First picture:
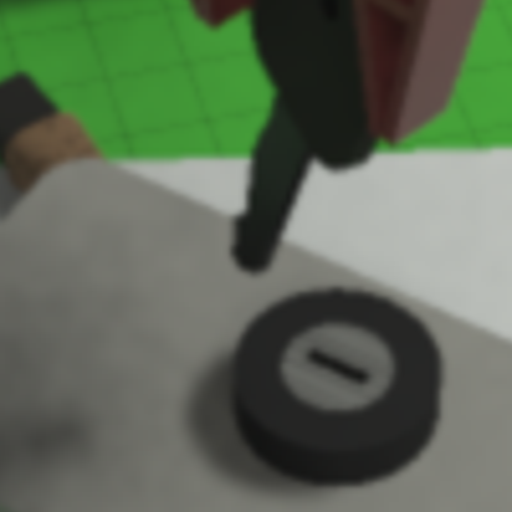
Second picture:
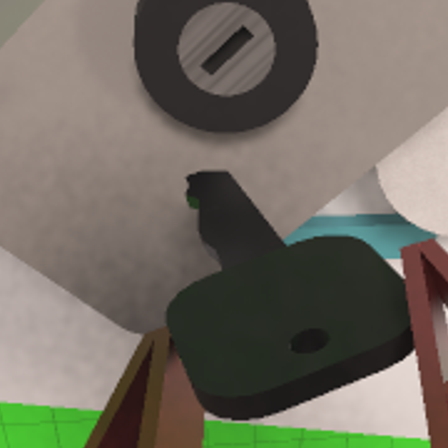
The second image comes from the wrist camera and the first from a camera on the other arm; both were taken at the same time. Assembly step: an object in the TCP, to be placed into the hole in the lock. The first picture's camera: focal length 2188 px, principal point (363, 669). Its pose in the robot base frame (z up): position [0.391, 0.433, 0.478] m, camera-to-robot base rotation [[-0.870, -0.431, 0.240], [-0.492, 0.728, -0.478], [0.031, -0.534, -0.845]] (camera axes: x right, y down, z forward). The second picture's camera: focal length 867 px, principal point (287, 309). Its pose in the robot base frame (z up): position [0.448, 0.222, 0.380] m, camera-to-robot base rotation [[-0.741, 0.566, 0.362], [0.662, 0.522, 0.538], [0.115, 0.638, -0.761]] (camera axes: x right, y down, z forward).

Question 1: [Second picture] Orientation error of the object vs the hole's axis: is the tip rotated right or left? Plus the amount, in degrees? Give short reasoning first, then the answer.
Tip at (195, 179)
50 mm back along its center line: (313, 354)
If it were straight, that would be at (212, 439)
The difference has a component of 108.1 px right
At about 10.14 px/mm, that's 108.1 / 10.14 = 10.7 mm
Its tail end leans asin(10.7 / 50) = 12° that way, so its tip points left
Final answer: left, 12 degrees
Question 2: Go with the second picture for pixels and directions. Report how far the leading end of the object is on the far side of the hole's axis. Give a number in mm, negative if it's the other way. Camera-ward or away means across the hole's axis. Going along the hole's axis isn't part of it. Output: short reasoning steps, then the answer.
The second picture: tip at (195, 179), hole at (226, 50)
The first picture: tip at (240, 258), hole at (337, 367)
Let g be the gap along the axis, d the offset away from the second picture's camera, and s the offset to the right in the second picture
s ≈ -6.6 mm
In the second picture it looks 17.0 mm out along the axis: 0.4 g + 0.92 d + 0.06 s = 17.0
In the first picture it looks 13.1 mm out along the axis: 0.64 g - 0.29 d - 0.71 s = 13.1
Solving: g = 18.1 mm, d = 11.0 mm
Final answer: +11.0
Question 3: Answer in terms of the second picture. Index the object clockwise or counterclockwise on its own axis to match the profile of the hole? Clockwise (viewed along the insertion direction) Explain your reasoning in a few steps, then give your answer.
Across its tip, its midline runs from (187, 182) to (204, 176)
Matched to the hole, that would run from (189, 186) to (201, 172)
So it's rolled about 30° clockwise
Final answer: counterclockwise
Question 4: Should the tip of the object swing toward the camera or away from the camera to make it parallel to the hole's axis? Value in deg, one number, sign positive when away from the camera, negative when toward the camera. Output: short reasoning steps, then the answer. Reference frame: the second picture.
Tip at (195, 179)
50 mm back along its center line: (313, 354)
If it were straight, that would be at (212, 439)
The difference has a component of 59.7 px toward the camera
At about 7.1 px/mm, that's 59.7 / 7.1 = 8.4 mm
Its tail end leans asin(8.4 / 50) = 10° that way, so its tip points away from the camera
Final answer: -10
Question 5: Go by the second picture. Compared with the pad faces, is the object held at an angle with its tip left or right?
left
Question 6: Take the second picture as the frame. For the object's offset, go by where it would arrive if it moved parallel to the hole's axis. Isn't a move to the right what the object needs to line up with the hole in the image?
Yes
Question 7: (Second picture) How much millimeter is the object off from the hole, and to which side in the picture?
6.6 mm to the left
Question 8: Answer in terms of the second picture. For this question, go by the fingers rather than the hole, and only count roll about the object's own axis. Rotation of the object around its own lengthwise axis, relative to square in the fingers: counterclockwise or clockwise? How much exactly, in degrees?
clockwise, 11 degrees
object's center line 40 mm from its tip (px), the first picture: (318, 56)
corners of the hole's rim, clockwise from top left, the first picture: (312, 347), (372, 374), (363, 387), (303, 359)
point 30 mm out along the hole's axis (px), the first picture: (343, 206)
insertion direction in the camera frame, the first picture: [-0.03, 0.53, 0.85]
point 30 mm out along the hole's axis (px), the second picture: (241, 148)
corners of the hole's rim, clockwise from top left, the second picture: (199, 65), (243, 24), (254, 35), (211, 76)
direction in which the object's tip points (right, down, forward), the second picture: [-0.32, -0.46, 0.83]
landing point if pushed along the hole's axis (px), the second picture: (191, 120)
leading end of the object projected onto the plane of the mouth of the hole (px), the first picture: (242, 352)
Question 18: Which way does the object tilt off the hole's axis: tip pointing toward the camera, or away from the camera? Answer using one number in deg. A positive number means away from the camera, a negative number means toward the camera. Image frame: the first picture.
+8
